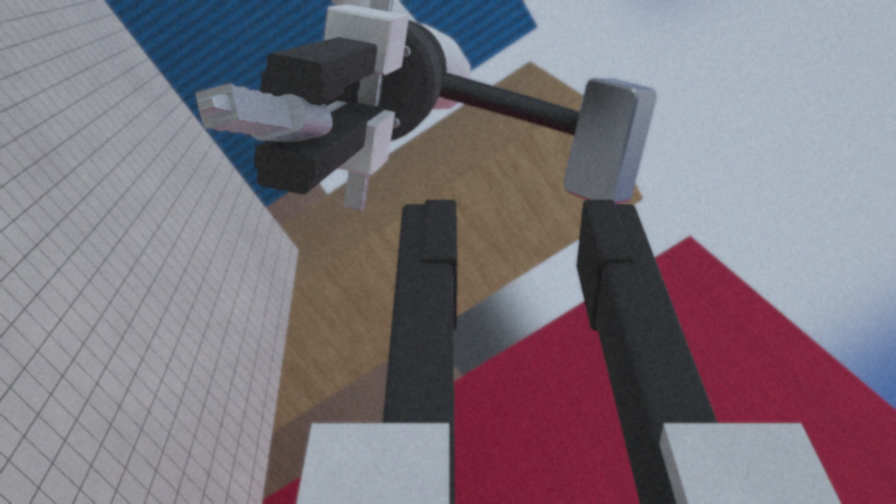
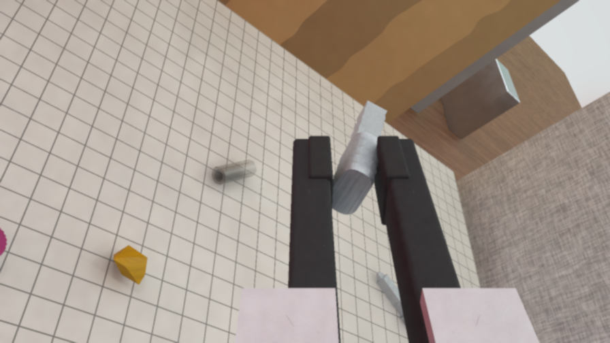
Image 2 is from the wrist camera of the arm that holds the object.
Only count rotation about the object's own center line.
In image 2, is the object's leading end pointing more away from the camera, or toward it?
away
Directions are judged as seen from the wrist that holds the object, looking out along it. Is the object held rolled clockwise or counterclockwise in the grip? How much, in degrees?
clockwise, 25°
